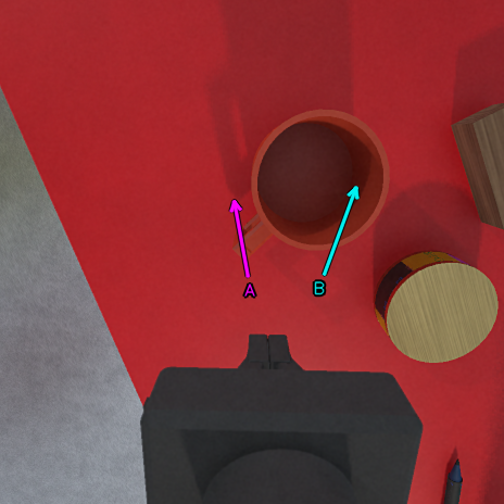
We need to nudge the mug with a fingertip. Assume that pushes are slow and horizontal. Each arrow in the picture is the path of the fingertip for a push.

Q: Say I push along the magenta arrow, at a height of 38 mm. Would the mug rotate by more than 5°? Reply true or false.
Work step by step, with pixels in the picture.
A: The push goes from (247, 276) to (234, 201).
In the picture, it goes mostly up.
The center of mass is at (303, 183).
The push's line passes left of the center of mass.
Pushing up, left of the center of mass, turns it clockwise.
Answer: true
